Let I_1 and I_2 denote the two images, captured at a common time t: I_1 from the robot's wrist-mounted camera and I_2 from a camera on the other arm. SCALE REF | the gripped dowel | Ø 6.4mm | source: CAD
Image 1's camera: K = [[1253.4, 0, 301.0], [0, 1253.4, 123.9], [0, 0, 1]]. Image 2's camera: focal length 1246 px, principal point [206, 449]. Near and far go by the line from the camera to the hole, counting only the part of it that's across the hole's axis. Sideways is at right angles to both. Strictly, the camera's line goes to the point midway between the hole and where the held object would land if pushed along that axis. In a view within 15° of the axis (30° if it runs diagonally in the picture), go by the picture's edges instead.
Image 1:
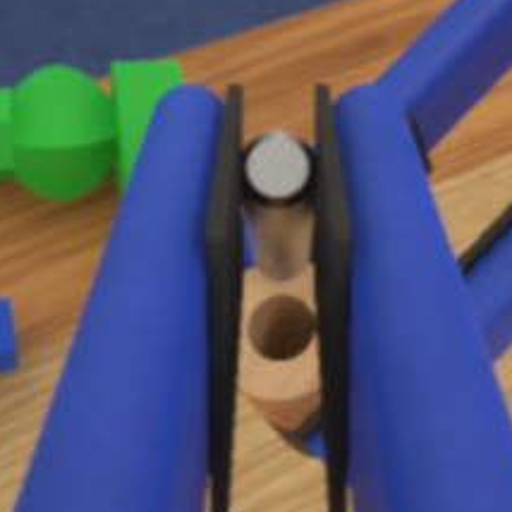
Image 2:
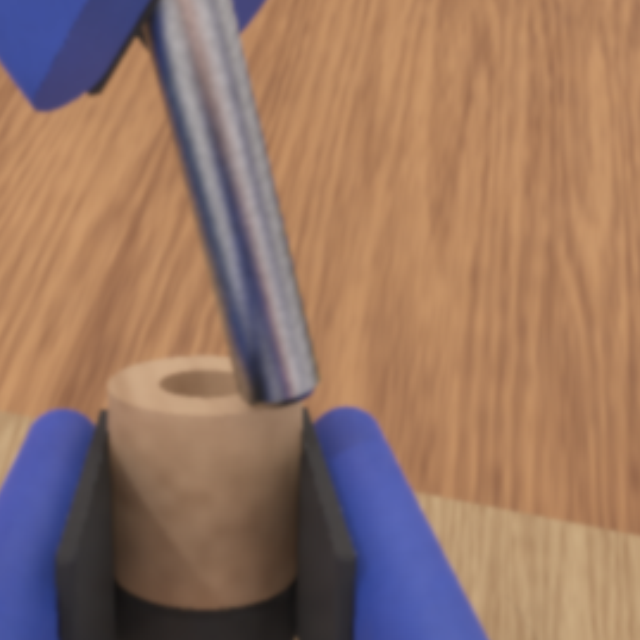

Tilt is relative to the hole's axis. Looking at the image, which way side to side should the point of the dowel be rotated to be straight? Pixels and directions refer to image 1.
Right
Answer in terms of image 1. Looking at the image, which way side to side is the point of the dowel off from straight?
Left
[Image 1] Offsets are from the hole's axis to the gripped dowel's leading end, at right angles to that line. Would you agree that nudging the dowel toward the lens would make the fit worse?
No
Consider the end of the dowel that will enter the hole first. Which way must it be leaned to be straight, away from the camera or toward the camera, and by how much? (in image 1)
Toward the camera, 14°
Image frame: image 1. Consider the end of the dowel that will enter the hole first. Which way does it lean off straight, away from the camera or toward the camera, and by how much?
Away from the camera, 14°
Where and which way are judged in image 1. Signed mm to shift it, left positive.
4.1 mm
